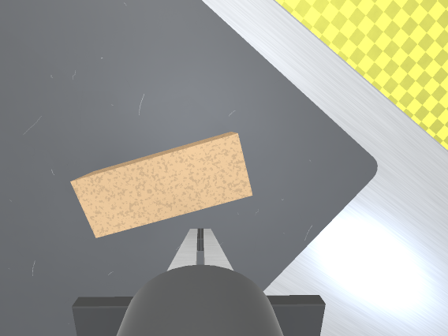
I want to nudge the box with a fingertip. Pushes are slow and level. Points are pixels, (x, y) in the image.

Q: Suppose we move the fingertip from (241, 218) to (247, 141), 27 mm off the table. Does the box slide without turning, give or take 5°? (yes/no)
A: no
